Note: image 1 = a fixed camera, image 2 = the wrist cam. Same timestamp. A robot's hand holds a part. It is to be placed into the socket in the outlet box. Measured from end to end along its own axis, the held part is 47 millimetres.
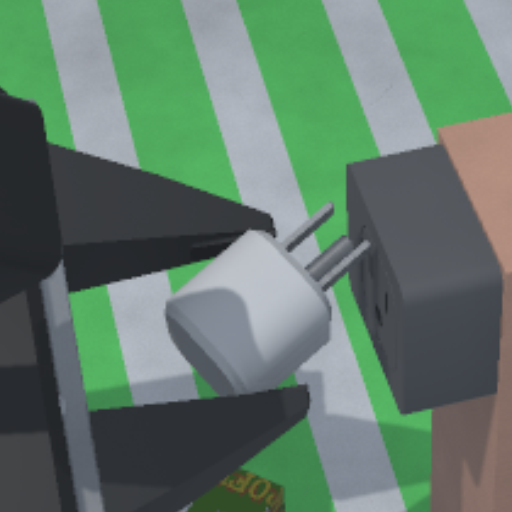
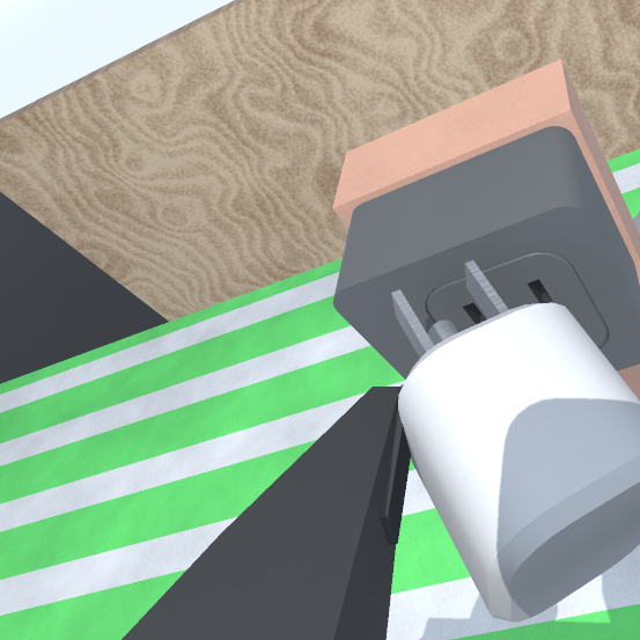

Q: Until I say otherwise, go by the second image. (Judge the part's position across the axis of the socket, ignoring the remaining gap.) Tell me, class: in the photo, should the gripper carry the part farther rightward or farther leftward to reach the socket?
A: It should carry it farther rightward.
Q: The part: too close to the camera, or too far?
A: Too close
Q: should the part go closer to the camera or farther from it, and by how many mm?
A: farther from the camera, 8.7 mm
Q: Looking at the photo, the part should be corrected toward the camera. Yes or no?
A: No
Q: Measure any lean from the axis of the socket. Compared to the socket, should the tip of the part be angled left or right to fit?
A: Right.
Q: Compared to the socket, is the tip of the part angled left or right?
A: Left.
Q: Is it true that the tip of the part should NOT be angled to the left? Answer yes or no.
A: yes
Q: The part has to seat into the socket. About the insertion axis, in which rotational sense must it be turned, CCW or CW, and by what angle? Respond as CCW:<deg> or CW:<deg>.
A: CCW:24
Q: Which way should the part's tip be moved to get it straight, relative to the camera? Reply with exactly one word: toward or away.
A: away
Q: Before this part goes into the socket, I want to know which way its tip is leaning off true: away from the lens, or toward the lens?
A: Toward the lens
